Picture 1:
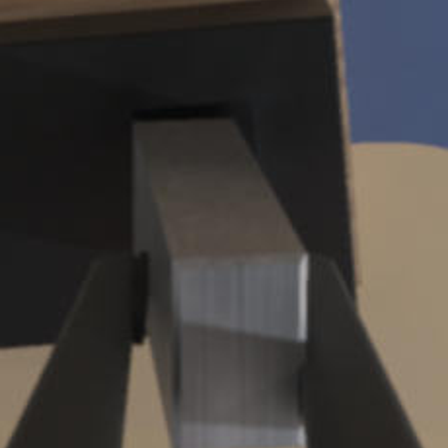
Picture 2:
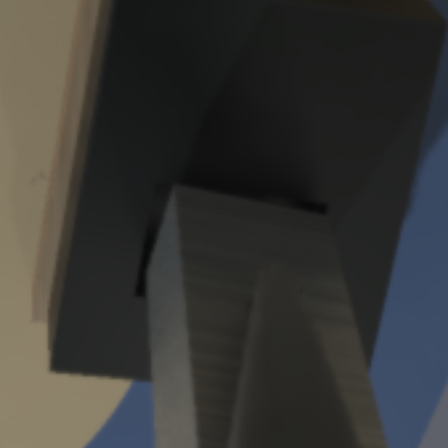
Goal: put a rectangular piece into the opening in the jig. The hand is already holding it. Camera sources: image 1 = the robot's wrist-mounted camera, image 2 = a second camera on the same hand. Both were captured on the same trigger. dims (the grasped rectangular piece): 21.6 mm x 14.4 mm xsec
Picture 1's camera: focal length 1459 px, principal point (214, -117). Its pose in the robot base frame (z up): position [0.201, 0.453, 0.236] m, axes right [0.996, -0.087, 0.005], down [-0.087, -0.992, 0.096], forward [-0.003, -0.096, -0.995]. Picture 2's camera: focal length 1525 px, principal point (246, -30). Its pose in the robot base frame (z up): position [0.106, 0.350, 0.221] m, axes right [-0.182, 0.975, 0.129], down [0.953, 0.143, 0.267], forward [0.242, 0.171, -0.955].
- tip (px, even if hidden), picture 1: (182, 192)
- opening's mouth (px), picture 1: (198, 186)
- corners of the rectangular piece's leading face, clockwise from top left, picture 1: (138, 126), (226, 123), (226, 256), (139, 260)
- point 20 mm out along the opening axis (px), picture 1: (197, 233)
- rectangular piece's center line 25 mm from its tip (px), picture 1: (204, 253)
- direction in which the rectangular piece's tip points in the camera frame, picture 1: [-0.13, -0.10, 0.99]
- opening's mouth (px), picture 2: (231, 250)
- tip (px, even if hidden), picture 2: (236, 241)
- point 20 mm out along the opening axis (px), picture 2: (250, 320)
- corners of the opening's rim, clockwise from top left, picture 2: (154, 182), (328, 203), (304, 315), (134, 296)
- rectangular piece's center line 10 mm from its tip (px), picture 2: (242, 282)
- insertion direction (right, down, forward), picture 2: [-0.13, -0.27, 0.96]
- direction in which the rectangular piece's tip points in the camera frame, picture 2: [-0.09, -0.38, 0.92]
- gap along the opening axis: 2.0 mm
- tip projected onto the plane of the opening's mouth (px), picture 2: (234, 235)
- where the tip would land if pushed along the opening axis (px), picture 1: (183, 188)
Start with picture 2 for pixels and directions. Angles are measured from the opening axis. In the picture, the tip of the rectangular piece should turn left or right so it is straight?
left
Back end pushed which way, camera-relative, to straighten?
Toward the camera.
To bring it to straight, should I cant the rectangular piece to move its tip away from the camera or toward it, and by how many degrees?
Tip away from the camera, 6°
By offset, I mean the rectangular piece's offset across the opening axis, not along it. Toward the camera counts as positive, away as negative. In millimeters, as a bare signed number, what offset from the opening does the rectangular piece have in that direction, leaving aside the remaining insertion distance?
2.1
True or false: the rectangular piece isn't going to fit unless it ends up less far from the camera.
False
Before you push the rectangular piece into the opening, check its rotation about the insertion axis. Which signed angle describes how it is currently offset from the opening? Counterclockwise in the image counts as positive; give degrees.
-5°
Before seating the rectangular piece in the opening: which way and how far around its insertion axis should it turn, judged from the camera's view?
counterclockwise 5°
